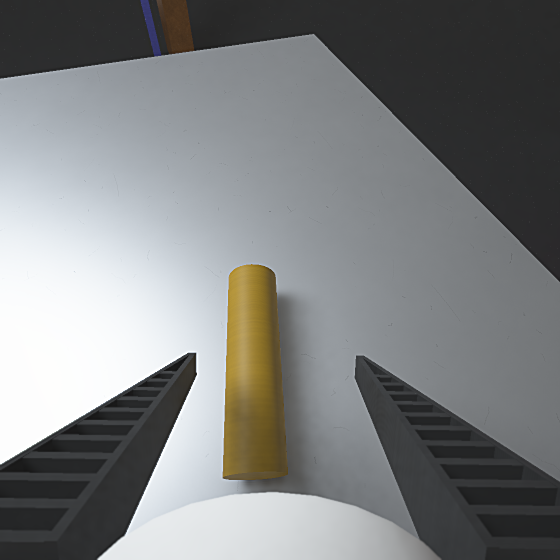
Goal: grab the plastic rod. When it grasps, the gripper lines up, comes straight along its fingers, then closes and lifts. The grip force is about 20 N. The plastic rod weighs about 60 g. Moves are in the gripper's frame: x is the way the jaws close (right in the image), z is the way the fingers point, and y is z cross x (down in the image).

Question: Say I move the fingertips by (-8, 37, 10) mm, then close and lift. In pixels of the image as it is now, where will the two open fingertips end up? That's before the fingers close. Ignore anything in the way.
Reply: (185, 428) and (329, 430)

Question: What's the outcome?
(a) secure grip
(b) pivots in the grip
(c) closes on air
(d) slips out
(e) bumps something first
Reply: a
